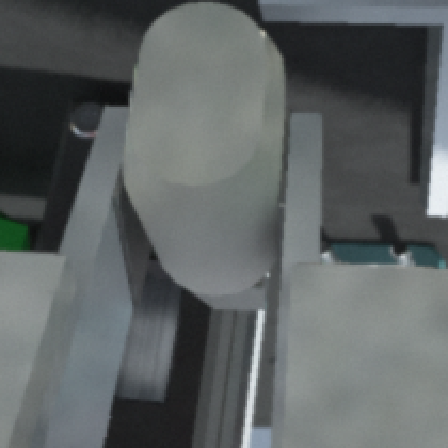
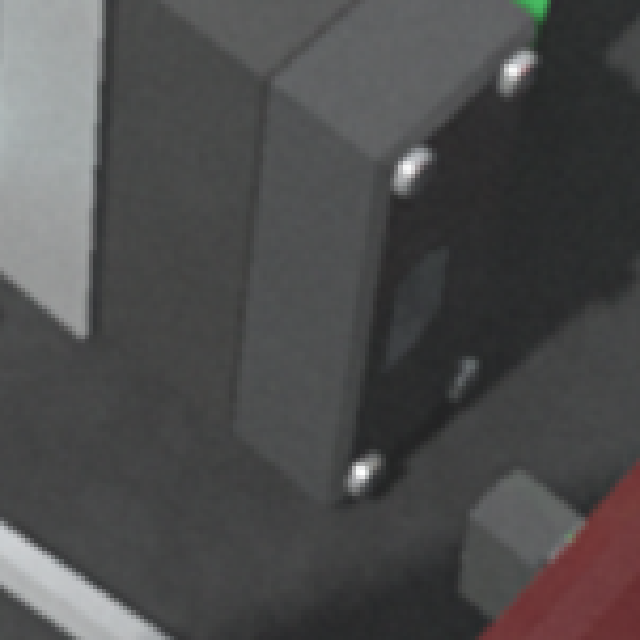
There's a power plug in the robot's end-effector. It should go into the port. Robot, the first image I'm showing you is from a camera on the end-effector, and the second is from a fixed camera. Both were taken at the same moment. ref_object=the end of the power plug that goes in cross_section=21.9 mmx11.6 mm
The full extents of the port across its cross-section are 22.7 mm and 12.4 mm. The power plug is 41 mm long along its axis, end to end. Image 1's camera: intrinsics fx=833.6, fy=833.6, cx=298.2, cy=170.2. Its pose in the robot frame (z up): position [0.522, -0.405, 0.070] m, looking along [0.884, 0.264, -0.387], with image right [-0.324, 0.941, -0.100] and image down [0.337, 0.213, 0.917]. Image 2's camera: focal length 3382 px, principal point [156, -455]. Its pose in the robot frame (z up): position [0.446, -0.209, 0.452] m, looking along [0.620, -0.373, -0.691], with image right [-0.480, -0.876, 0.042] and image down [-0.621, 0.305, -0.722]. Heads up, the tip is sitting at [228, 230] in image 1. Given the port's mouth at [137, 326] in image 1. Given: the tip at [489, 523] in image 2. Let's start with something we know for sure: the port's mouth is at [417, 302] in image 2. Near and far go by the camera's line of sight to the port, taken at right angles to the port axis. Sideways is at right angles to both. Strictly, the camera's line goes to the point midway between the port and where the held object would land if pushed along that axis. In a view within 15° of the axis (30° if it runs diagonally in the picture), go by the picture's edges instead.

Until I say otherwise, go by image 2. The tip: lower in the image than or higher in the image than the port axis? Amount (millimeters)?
lower, 18.1 mm
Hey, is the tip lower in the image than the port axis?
yes
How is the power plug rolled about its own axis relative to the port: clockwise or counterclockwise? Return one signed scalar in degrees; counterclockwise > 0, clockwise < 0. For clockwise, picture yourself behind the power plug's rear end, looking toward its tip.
4
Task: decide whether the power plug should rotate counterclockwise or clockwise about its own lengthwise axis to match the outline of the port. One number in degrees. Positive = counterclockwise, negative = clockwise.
-4
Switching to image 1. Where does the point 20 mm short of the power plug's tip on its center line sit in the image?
[216, 174]
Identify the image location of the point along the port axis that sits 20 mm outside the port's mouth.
[112, 296]
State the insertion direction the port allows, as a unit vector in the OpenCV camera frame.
[0.00, 0.39, 0.92]
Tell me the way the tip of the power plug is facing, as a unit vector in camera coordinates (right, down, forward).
[-0.01, 0.39, 0.92]
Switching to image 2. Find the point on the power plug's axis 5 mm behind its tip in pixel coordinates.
[517, 546]
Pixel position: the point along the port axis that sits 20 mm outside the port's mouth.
[528, 387]
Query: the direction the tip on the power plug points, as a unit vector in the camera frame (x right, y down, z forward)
[-0.73, -0.50, 0.47]
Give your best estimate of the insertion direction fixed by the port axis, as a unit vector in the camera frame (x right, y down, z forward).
[-0.74, -0.49, 0.47]
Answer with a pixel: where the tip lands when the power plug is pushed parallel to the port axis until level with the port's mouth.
[341, 406]
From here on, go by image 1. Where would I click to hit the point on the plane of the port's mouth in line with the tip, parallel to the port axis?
[240, 282]
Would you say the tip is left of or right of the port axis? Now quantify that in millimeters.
right, 18.1 mm
